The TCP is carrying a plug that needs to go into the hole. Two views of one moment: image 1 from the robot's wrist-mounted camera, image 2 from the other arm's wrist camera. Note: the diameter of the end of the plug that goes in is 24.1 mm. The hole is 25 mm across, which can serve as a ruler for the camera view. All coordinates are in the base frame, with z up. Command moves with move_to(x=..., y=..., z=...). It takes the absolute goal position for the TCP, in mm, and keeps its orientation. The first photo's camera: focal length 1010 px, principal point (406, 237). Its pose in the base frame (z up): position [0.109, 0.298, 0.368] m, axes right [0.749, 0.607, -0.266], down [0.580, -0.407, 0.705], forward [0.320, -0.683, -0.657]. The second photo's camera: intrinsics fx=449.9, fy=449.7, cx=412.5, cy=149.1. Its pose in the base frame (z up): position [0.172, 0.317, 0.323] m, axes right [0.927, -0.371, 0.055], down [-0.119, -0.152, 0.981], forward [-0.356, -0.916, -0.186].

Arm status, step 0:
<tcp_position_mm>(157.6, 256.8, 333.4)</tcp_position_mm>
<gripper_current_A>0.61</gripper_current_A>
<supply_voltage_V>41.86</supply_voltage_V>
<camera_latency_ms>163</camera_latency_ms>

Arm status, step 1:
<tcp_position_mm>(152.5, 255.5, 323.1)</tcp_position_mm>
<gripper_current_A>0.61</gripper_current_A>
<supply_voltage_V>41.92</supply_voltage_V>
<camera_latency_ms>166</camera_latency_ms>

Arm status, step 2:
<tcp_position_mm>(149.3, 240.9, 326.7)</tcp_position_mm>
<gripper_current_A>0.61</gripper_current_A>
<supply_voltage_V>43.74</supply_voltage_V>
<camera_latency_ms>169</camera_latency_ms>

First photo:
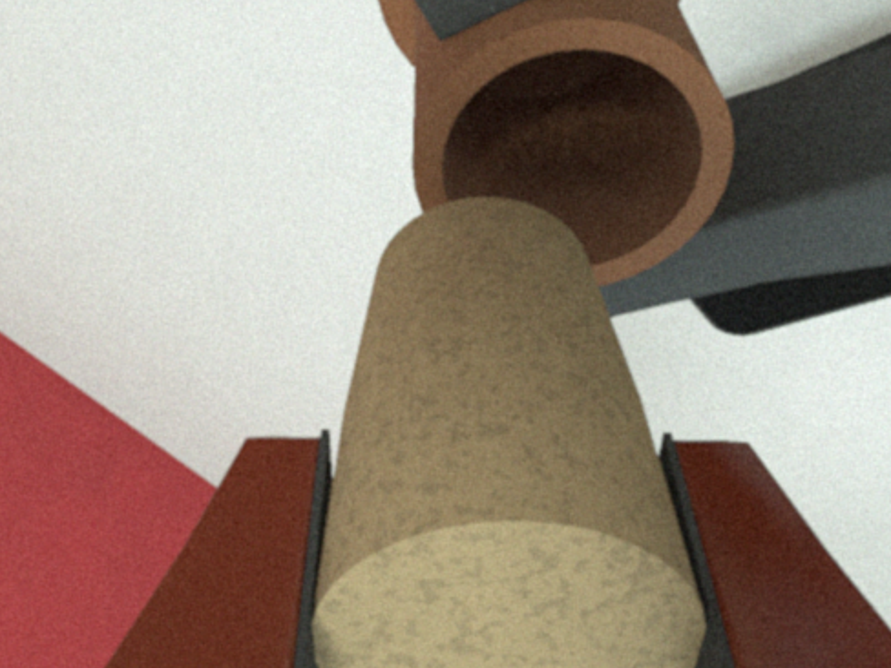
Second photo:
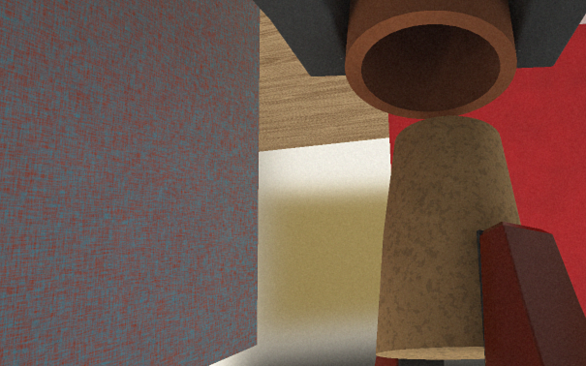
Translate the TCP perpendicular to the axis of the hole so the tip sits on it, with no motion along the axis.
move_to(x=150.3, y=252.2, z=323.1)
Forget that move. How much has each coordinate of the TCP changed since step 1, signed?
(-3.2, -14.6, 3.6)
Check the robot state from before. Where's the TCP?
(149.3, 240.9, 326.7)
